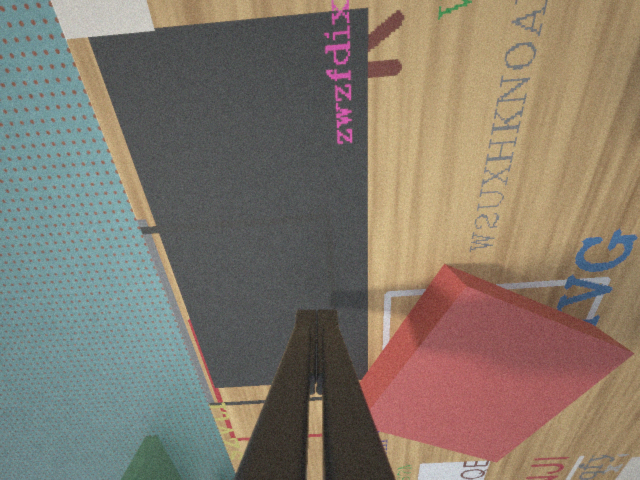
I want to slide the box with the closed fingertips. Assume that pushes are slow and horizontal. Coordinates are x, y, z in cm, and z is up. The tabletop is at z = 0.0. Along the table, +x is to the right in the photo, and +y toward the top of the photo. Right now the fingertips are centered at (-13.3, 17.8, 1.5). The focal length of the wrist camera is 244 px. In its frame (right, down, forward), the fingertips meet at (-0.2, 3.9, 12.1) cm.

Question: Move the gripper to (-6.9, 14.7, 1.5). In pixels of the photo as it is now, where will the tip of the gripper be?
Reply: (433, 362)

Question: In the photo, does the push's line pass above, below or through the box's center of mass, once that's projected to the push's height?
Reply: Through it

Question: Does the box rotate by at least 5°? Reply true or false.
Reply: false
